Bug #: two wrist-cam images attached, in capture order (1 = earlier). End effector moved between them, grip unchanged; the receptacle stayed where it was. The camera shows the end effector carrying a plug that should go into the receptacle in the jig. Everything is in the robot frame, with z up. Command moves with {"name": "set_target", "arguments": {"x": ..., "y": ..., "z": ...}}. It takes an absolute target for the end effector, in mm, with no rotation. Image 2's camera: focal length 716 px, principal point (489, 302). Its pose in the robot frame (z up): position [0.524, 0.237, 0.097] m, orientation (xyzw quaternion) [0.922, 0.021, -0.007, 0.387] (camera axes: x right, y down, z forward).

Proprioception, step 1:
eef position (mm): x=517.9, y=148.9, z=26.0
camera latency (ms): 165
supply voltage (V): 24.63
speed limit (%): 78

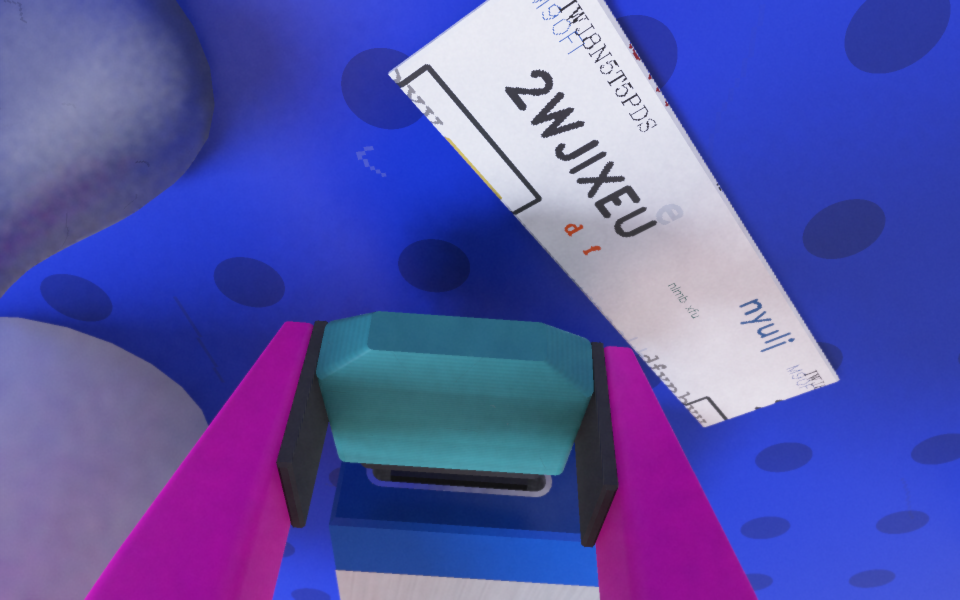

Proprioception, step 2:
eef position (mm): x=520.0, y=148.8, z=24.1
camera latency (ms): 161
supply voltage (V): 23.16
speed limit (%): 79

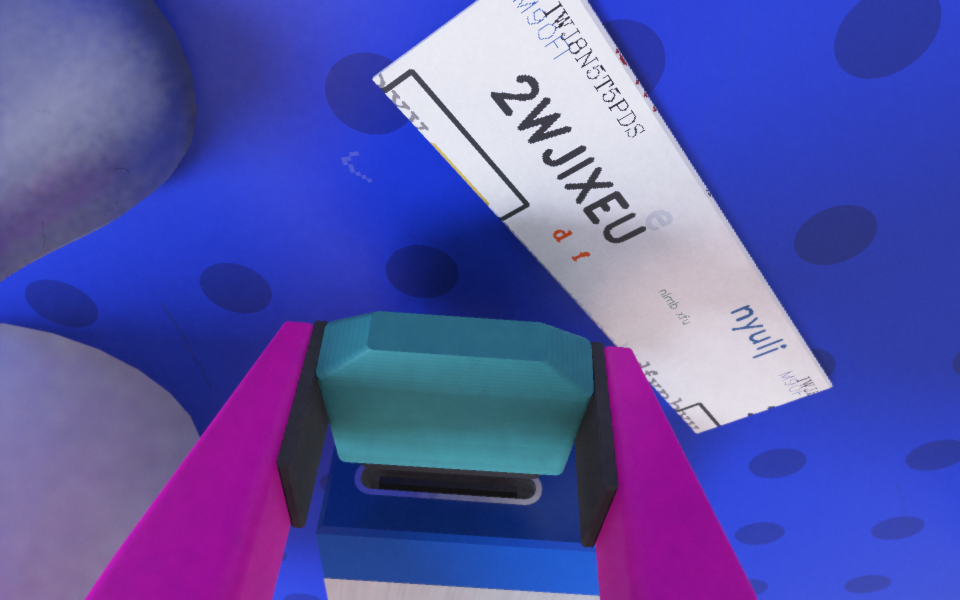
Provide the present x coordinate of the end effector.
520.0
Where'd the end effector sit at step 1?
x=517.9, y=148.9, z=26.0
